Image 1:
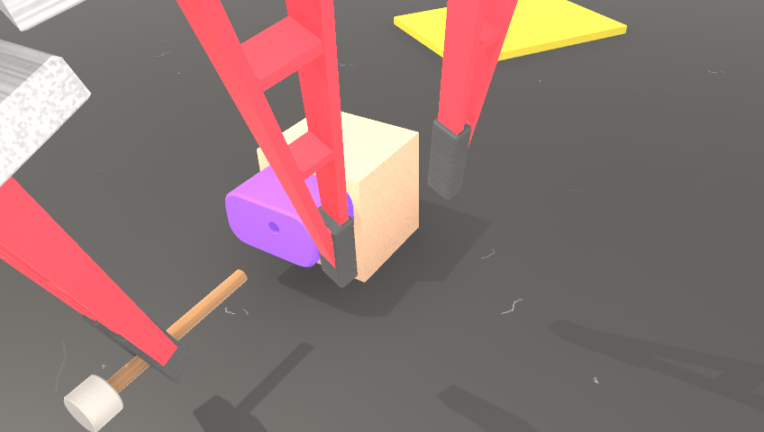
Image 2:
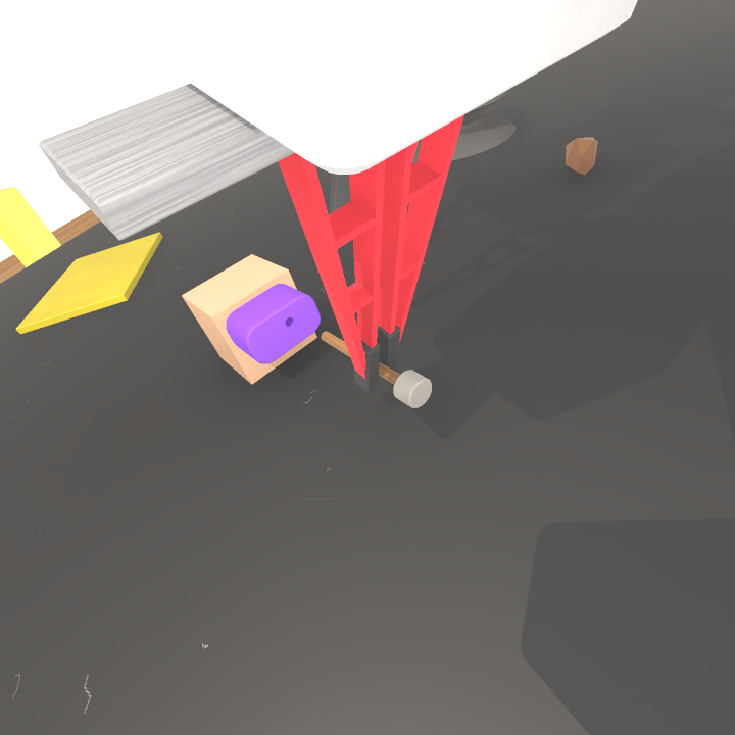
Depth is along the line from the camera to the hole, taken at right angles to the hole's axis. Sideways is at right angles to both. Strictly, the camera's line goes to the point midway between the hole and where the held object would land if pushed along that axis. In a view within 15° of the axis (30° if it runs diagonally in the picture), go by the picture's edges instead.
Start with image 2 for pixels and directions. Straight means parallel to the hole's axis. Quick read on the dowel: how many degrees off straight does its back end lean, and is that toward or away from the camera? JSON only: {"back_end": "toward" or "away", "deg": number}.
{"back_end": "away", "deg": 2}
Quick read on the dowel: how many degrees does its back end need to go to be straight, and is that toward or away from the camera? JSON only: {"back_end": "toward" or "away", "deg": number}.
{"back_end": "toward", "deg": 2}
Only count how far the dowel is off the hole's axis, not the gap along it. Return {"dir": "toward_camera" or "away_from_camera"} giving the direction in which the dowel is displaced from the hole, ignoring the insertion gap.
{"dir": "away_from_camera"}
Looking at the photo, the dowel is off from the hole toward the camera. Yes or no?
No
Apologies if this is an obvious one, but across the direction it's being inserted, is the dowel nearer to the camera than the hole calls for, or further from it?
further
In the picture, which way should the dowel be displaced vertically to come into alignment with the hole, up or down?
Down
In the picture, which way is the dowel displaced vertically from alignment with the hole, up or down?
Up
